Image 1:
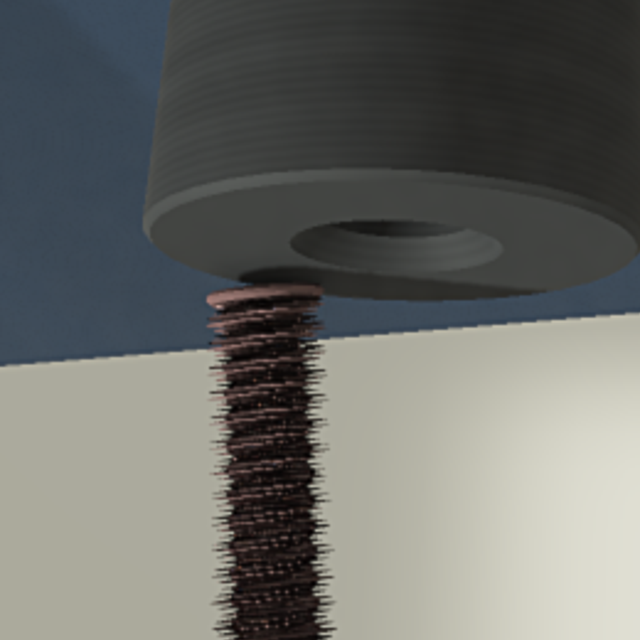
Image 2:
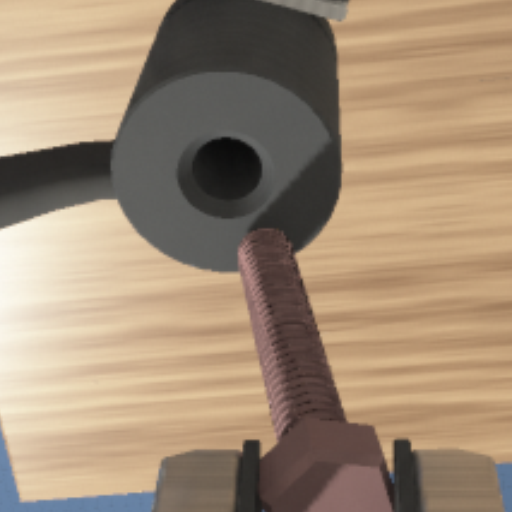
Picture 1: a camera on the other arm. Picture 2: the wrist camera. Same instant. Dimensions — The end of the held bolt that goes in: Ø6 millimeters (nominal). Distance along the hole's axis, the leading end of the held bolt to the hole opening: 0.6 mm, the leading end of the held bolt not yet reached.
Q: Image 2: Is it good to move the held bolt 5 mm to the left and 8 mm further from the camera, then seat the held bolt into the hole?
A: Not yet. That move goes the wrong way. Swing the held bolt's rear end 9° to the left and 4° further from the camera, pivoting on its tip. Move the held bolt 5 mm to the left and 8 mm nearer to the camera. Then slide it straight in.
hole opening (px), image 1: [396, 247]
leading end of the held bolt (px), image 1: [265, 288]
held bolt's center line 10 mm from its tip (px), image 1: [271, 498]
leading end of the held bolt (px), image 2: [264, 251]
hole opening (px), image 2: [226, 175]
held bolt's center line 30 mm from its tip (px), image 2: [311, 428]
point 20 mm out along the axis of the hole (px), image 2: [208, 282]
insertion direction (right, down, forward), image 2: [0.01, -0.39, 0.92]
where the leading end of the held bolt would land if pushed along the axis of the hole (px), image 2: [264, 248]
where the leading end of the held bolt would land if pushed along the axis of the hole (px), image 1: [266, 276]
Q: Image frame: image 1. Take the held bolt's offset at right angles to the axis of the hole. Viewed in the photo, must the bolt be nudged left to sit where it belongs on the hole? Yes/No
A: No
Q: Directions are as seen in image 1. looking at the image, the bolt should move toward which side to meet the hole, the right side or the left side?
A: the right side
